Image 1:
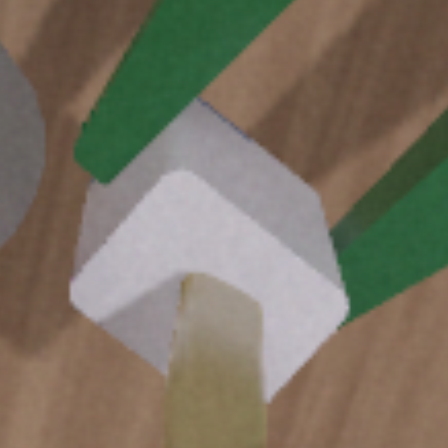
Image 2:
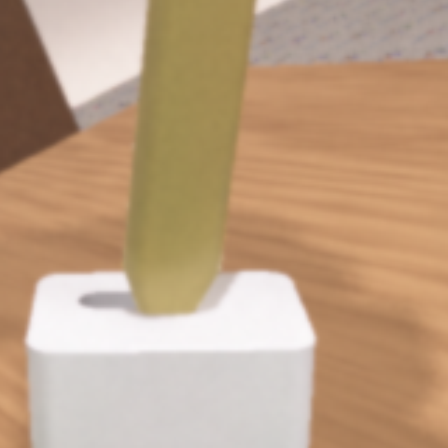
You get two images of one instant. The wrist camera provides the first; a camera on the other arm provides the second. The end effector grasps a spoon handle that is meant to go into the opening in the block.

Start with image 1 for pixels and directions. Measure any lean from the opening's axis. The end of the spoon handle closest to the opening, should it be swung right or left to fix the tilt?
It should be swung left.
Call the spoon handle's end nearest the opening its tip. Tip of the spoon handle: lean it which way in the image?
Left
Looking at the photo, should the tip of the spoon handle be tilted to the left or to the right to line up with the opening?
To the left.
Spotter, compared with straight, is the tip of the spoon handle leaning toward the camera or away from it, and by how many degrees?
Away from the camera, 6°
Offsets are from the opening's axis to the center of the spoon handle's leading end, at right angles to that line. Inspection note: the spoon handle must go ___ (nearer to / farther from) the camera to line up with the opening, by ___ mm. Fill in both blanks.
Farther from, 4.7 mm
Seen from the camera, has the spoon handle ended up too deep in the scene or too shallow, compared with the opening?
Too shallow
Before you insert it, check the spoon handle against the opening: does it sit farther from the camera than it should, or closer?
Closer
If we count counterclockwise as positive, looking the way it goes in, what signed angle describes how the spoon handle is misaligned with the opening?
13°
